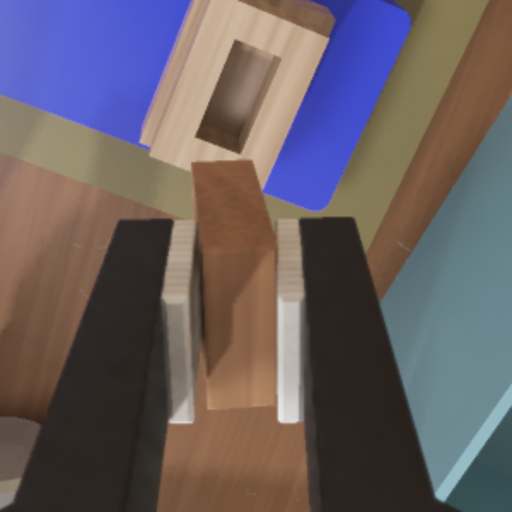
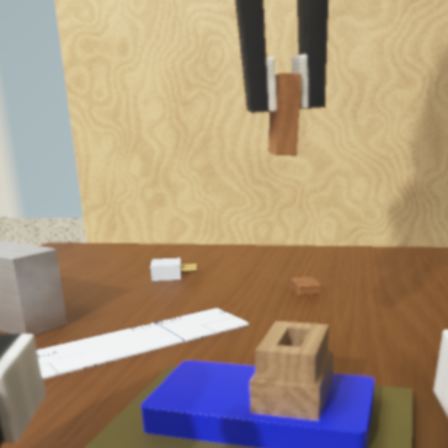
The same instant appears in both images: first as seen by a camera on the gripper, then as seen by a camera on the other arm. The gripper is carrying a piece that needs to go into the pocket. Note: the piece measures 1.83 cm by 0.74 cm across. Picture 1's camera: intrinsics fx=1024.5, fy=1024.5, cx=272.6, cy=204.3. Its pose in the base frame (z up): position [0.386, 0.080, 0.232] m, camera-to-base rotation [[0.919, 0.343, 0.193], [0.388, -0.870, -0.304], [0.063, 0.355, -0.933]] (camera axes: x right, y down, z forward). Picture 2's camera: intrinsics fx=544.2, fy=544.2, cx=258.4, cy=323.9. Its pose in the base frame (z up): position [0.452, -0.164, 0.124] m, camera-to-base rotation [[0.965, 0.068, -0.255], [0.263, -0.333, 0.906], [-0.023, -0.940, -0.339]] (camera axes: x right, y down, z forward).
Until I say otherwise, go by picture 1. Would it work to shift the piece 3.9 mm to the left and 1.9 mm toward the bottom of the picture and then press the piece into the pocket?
Not yet. That move goes the wrong way. Swing the piece's back end 3.1 deg to the left, pivoting on its leading end. Roll it 23.2 deg clockwise, as seen from its back end. Shift the piece 3.9 mm to the right and 1.9 mm toward the bottom of the picture. Then slide it straight in.
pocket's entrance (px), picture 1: (237, 98)
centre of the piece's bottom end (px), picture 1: (223, 229)
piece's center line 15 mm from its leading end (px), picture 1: (233, 283)
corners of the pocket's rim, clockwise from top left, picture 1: (234, 38), (282, 58), (240, 154), (194, 137)
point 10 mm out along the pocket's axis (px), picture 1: (239, 112)
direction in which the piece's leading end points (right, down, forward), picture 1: [-0.12, -0.37, 0.92]
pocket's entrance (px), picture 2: (293, 336)
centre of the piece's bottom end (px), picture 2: (281, 154)
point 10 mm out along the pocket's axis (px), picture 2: (293, 313)
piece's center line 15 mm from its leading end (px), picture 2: (283, 109)
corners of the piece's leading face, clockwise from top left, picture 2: (267, 152), (287, 152), (297, 156), (276, 155)
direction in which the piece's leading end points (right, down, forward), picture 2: [-0.03, 0.93, 0.35]
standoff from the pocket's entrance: 70.0 mm
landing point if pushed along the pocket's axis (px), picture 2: (283, 335)
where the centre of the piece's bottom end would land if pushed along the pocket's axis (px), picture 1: (216, 88)
